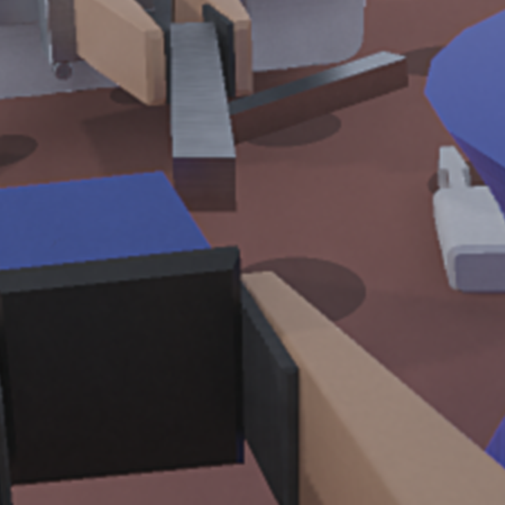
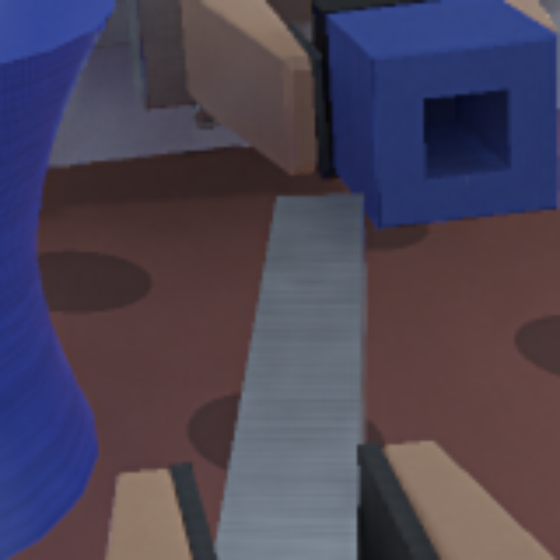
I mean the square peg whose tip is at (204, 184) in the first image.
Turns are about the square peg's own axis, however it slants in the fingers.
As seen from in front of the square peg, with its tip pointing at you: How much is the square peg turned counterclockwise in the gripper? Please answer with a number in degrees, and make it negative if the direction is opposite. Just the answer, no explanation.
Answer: 0
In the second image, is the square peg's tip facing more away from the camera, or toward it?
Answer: Away
